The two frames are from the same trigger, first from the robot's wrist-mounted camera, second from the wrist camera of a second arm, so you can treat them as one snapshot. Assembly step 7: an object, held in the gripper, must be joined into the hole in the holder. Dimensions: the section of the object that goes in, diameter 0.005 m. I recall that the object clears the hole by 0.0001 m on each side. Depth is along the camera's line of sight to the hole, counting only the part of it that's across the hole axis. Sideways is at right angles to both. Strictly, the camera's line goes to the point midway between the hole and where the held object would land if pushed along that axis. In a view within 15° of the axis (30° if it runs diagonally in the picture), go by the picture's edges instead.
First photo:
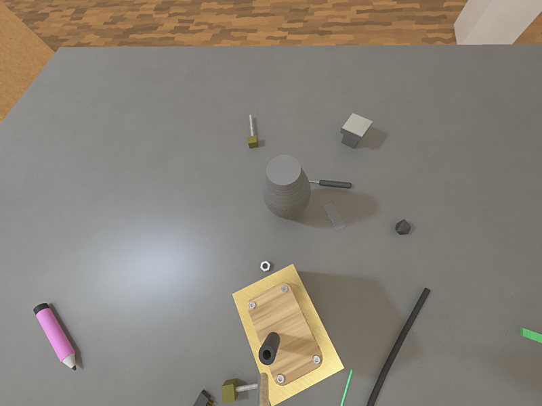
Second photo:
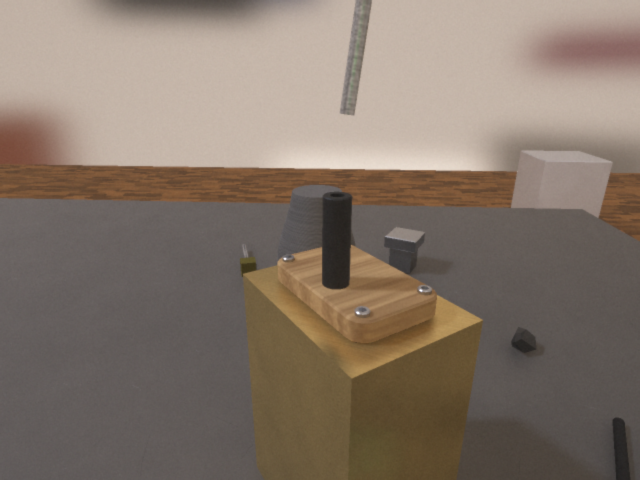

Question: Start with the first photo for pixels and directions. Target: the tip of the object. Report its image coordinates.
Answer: [263, 378]
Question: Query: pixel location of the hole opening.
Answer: [266, 354]
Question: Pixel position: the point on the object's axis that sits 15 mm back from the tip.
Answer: [262, 392]
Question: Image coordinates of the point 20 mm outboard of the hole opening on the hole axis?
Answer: [261, 367]
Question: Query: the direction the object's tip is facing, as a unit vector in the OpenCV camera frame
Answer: [-0.02, 0.41, 0.91]
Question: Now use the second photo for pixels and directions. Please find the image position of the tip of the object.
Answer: [346, 114]
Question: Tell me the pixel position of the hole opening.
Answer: [337, 195]
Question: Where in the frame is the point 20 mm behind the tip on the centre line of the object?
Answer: [356, 48]
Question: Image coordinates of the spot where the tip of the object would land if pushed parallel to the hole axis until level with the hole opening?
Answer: [344, 196]
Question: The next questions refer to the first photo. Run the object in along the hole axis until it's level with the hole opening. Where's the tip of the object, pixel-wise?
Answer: [270, 358]
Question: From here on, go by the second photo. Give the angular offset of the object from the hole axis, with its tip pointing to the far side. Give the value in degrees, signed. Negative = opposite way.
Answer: -4
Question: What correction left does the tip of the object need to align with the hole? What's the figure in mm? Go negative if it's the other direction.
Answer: +2.7
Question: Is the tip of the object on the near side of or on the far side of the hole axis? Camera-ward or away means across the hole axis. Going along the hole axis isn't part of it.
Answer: near side
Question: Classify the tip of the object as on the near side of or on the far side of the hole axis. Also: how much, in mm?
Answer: near side, 1.5 mm
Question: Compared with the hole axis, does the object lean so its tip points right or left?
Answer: left
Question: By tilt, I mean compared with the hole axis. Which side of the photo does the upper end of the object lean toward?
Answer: The right.
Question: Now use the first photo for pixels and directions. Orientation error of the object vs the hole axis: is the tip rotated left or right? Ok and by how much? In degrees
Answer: left, 6°
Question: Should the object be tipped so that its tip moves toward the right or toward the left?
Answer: Its tip should move toward the right.
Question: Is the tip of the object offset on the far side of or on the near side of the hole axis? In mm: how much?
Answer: far side, 0.8 mm
